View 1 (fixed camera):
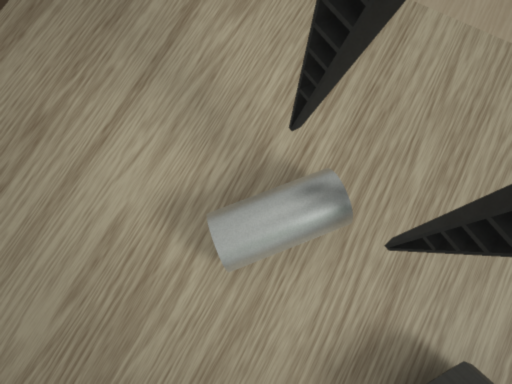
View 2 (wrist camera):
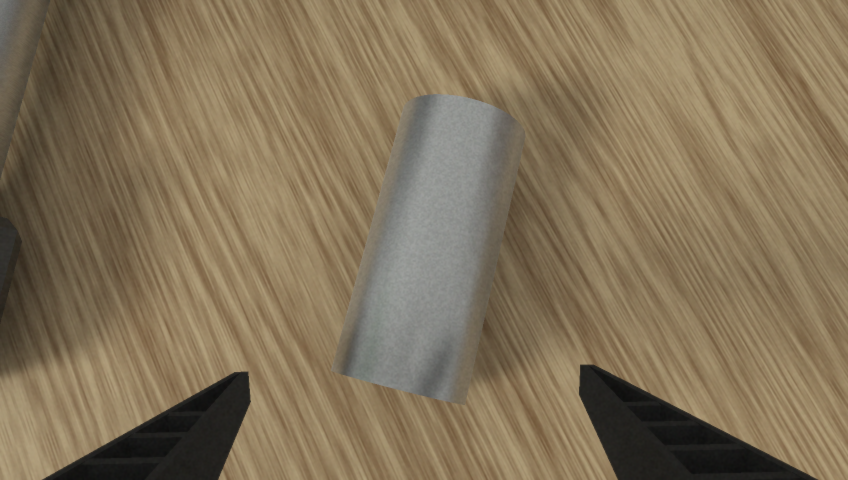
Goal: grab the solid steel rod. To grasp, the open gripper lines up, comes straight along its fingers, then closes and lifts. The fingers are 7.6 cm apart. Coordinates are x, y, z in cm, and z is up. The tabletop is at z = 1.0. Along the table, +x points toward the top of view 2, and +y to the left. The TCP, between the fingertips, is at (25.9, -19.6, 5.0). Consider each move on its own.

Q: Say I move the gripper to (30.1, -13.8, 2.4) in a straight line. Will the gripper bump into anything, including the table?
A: Yes

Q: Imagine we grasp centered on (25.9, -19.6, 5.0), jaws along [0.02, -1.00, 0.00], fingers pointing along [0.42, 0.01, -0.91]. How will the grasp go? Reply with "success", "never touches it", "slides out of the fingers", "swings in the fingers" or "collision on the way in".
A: never touches it

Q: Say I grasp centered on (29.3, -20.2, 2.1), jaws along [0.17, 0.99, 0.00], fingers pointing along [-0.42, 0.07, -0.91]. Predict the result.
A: It's held firmly, and lifts cleanly.
